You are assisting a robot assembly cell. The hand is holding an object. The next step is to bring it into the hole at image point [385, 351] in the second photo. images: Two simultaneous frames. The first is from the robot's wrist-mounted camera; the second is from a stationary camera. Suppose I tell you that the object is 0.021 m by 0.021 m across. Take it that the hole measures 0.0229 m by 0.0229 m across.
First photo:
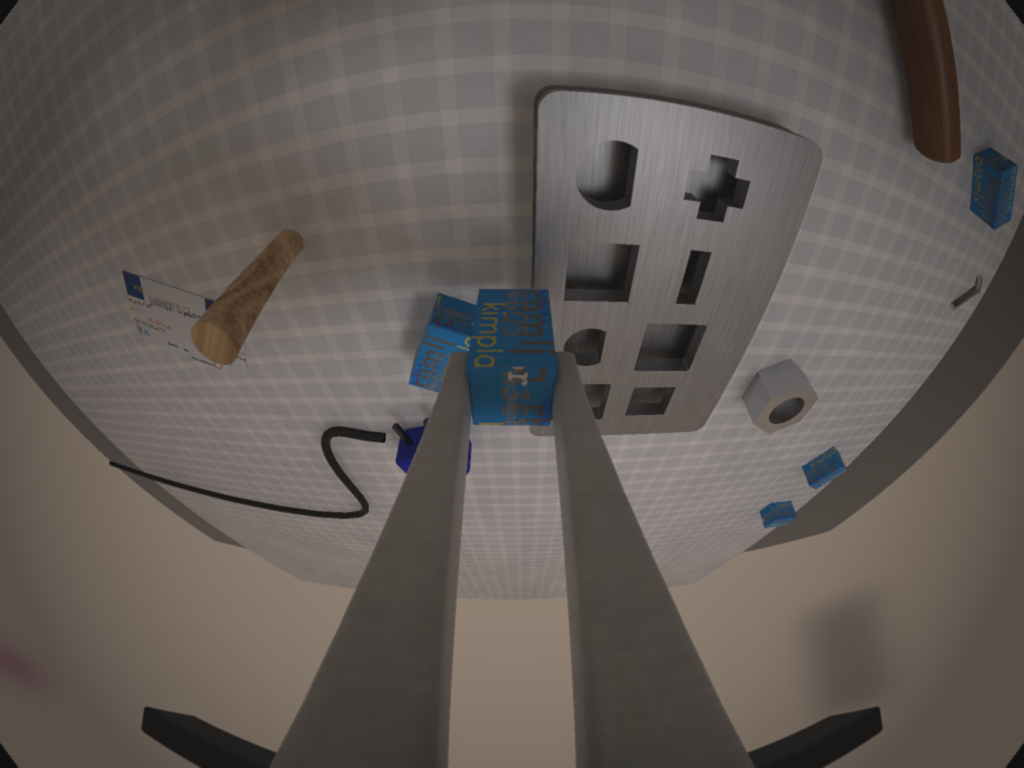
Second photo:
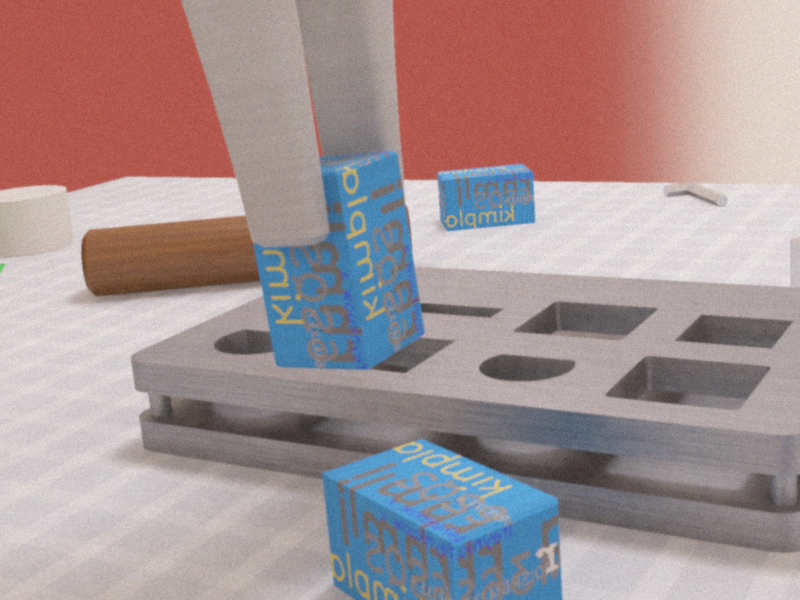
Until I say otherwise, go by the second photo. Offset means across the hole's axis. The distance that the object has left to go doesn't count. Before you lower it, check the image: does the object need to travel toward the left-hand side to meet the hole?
No
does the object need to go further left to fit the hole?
no
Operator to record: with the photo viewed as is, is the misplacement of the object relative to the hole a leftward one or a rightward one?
Leftward
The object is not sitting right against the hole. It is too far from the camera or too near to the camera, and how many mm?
Too near to the camera, by 30 mm.
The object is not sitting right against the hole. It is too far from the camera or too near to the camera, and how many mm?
Too near to the camera, by 30 mm.
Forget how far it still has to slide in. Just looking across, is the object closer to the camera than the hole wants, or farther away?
closer
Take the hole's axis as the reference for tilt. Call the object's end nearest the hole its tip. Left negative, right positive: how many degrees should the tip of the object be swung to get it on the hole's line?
-4°
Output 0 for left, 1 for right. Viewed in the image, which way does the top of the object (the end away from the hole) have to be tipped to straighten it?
1
